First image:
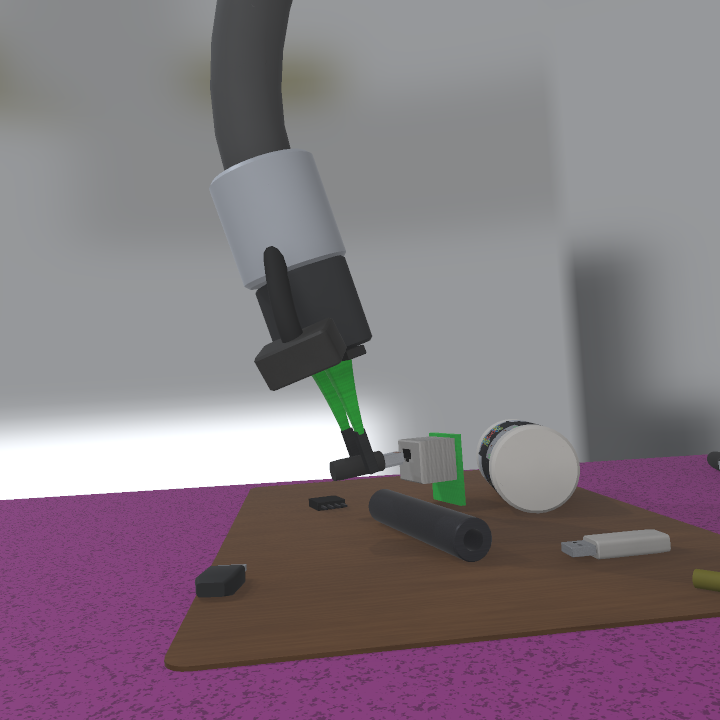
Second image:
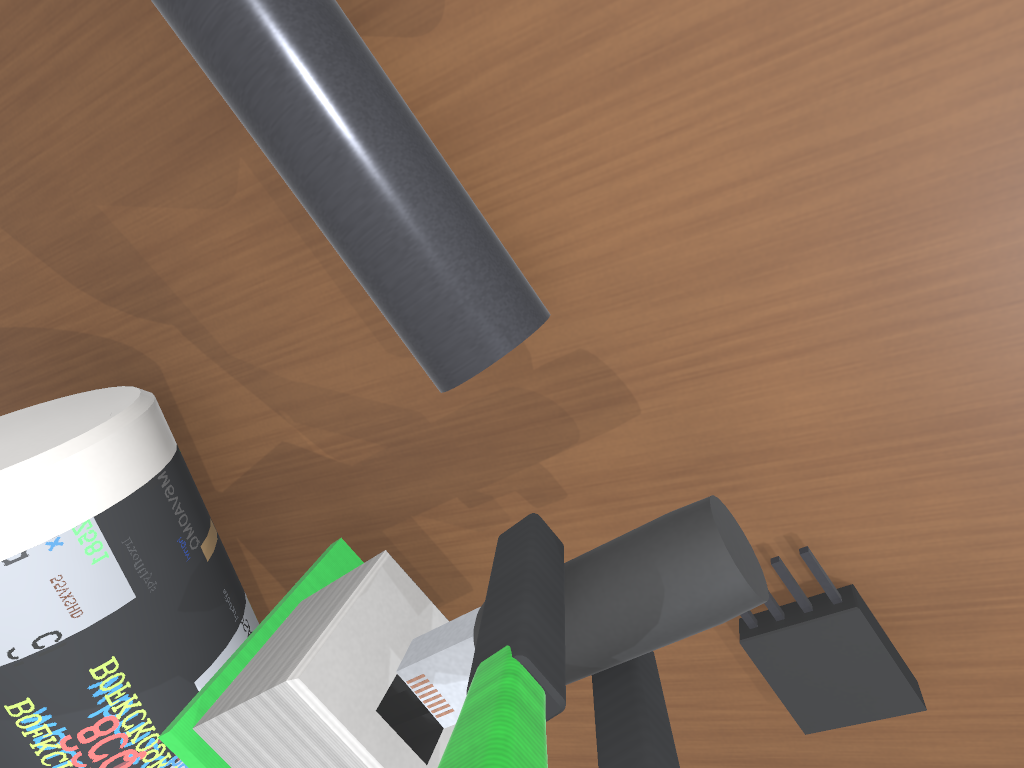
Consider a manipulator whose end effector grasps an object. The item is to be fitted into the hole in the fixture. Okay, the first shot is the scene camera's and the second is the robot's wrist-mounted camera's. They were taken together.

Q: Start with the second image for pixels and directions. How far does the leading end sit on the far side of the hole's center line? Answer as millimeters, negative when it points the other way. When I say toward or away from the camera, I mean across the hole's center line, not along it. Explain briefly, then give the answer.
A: The second image: leading end at (426, 683), hole at (411, 718)
The first image: leading end at (400, 456), hole at (406, 453)
Let g be the gap along the axis, d the offset away from the second image's camera, and s the offset downward in the second image
s ≈ -3.8 mm
In the second image it looks 3.4 mm out along the axis: 0.66 g + 0.75 d + 0.02 s = 3.4
In the first image it looks 1.2 mm across the axis (down is positive): 0.75 d - 0.66 s = 1.2
Solving: g = 7.2 mm, d = -1.7 mm
Final answer: -1.7

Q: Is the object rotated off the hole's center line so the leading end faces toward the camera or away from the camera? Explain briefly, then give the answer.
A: If it were straight, the object would be seen about 43° from end-on
It's seen about 50° from end-on
Its rear end leans 50 - 43 = 7° away from the camera, so its leading end points toward the camera
Final answer: Toward

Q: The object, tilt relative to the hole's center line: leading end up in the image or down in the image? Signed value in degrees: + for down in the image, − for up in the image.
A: +1

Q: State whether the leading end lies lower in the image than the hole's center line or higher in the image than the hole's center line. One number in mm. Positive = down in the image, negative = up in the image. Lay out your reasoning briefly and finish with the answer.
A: Leading end at (426, 683), hole at (411, 718)
Gap along the axis ≈ 7.3 mm
Pushed straight in, it lands at (396, 696)
Its miss has a component of 26.5 px up in the image
Scale that way ≈ 6.95 px/mm
Offset = 26.5 / 6.95 = 3.8 mm
Final answer: -3.8
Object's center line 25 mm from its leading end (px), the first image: (368, 463)
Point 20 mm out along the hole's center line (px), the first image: (381, 456)
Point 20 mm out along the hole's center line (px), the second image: (502, 683)
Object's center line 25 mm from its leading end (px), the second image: (560, 624)
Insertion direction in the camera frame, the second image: [-0.72, 0.51, 0.48]
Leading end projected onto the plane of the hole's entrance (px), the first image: (409, 455)

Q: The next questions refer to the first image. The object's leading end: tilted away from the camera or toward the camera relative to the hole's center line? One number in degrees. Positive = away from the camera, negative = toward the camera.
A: -4

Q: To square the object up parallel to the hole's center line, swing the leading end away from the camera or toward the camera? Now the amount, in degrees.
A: 4° away

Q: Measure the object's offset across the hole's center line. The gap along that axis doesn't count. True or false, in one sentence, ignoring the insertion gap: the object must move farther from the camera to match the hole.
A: True, it must move farther from the camera.
